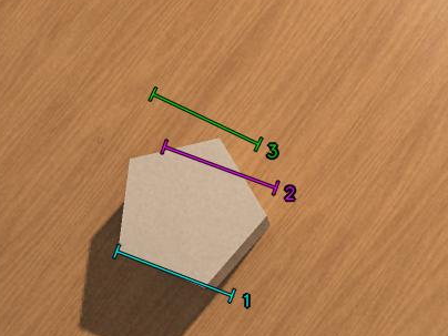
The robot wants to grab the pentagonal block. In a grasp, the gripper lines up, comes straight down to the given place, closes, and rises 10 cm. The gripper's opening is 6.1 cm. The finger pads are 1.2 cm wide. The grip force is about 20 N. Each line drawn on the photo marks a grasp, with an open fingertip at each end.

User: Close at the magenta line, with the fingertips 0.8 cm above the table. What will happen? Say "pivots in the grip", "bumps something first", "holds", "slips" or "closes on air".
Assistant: slips
